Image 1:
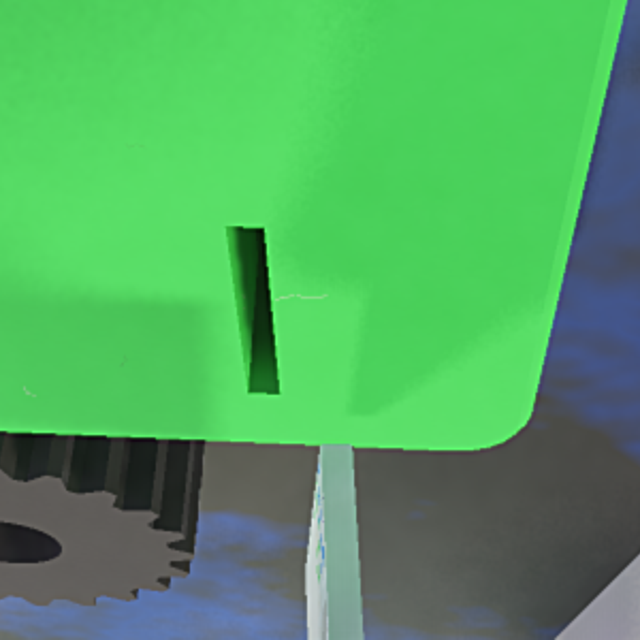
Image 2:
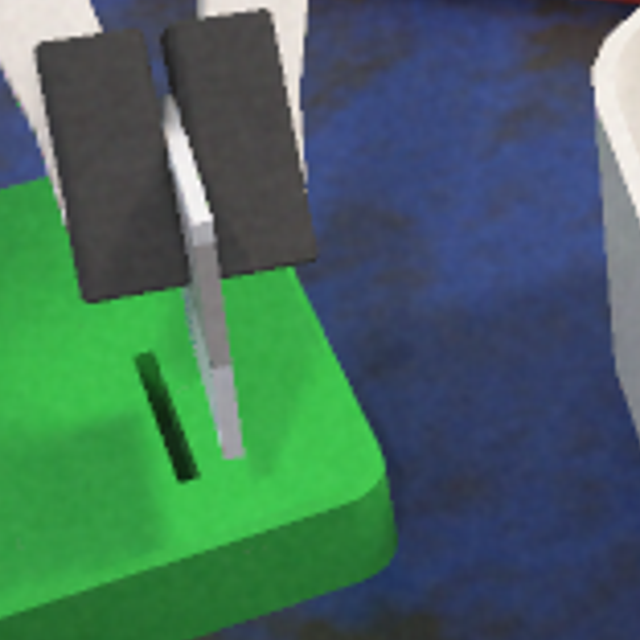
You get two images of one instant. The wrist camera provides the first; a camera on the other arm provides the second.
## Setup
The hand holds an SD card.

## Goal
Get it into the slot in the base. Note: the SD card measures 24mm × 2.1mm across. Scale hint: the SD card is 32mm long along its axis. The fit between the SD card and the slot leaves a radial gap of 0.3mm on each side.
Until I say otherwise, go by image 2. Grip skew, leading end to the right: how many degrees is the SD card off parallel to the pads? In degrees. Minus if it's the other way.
0.0

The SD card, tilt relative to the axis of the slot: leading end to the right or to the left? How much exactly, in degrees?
4.3° left

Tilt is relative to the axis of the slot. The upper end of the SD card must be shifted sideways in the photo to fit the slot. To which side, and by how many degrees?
Left, 4.3°

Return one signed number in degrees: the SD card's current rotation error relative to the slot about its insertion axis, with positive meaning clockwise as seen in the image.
3.9

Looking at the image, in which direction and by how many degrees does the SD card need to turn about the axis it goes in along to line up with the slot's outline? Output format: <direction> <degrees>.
counterclockwise 3.9

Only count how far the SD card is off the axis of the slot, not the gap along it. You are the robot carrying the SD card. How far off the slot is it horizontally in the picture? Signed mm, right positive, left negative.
+6.1 mm

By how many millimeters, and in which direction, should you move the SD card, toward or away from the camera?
9.7 mm away from the camera

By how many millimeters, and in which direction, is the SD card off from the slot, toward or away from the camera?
9.7 mm toward the camera
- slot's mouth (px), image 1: (255, 318)
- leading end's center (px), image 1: (326, 511)
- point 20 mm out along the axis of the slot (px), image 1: (234, 598)
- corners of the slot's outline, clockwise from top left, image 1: (225, 226), (264, 227), (280, 394), (247, 393)
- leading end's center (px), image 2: (214, 390)
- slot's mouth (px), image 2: (165, 414)
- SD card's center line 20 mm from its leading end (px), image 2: (194, 248)
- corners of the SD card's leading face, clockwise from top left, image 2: (187, 327), (205, 324), (244, 457), (224, 461)
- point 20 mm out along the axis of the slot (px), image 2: (130, 284)
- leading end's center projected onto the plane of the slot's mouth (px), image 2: (230, 454)
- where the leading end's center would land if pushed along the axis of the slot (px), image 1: (330, 384)
